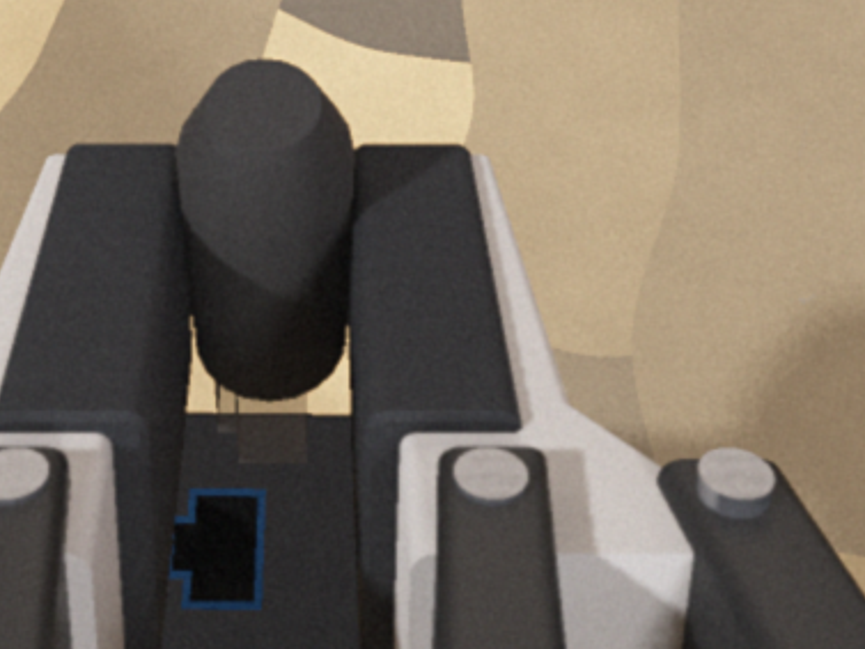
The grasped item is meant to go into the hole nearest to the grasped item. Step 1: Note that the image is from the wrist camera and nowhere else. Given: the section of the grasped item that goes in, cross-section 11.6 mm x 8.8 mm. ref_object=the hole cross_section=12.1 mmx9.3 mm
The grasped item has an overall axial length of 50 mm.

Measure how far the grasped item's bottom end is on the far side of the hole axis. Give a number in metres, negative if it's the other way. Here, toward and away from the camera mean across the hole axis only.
0.0028
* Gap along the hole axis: 0.0254 m
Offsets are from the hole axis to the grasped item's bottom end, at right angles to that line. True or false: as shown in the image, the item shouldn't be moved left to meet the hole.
False
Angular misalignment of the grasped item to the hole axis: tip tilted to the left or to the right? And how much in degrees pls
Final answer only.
0°
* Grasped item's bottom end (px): (273, 410)
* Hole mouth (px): (224, 547)
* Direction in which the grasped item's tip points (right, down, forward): [0.00, 0.69, 0.72]
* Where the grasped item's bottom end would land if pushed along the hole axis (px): (277, 519)
